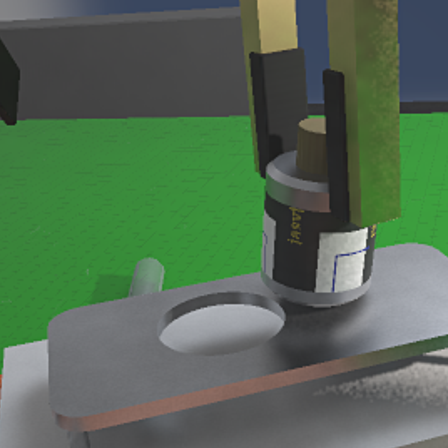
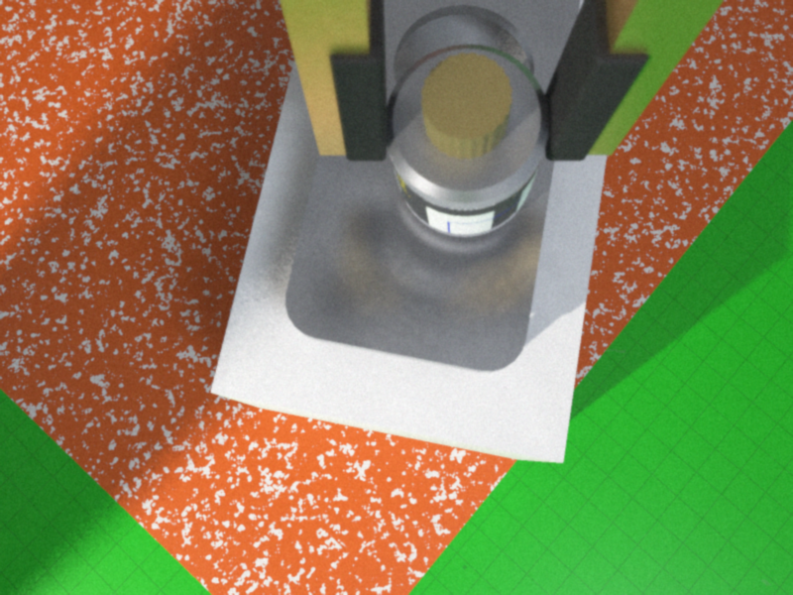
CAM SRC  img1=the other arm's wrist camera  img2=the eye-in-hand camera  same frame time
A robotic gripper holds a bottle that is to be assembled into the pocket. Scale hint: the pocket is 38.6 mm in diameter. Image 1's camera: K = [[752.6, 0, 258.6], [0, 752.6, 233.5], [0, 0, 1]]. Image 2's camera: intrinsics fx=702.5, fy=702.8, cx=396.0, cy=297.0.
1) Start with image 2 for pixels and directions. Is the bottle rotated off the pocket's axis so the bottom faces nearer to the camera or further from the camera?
further
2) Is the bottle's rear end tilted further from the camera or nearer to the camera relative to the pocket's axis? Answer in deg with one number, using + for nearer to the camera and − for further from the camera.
7
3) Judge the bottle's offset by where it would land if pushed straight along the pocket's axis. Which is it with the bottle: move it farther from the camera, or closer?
Move it farther from the camera, 32 mm.
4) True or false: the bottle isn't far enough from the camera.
True
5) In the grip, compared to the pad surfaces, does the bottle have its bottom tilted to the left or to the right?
right
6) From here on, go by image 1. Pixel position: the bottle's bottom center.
(314, 282)
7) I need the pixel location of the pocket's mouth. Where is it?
(220, 321)
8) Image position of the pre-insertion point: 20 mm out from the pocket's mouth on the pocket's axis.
(213, 260)
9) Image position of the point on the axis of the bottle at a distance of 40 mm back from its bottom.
(325, 161)
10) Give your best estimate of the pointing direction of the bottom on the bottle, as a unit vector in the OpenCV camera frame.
[-0.05, 0.91, 0.41]
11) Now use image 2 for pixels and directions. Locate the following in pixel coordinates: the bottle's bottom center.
(464, 173)
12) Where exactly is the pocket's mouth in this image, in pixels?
(463, 67)
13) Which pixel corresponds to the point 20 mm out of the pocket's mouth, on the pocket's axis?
(471, 24)
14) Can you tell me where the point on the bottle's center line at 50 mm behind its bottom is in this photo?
(466, 97)
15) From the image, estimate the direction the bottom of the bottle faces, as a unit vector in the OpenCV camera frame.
[0.09, 0.11, 0.99]
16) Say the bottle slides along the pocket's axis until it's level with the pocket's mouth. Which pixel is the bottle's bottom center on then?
(463, 178)
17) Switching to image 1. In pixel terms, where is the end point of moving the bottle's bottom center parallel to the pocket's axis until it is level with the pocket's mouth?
(315, 292)
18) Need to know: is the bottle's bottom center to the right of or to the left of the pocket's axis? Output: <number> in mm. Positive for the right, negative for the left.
30
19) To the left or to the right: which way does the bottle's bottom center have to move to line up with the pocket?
left
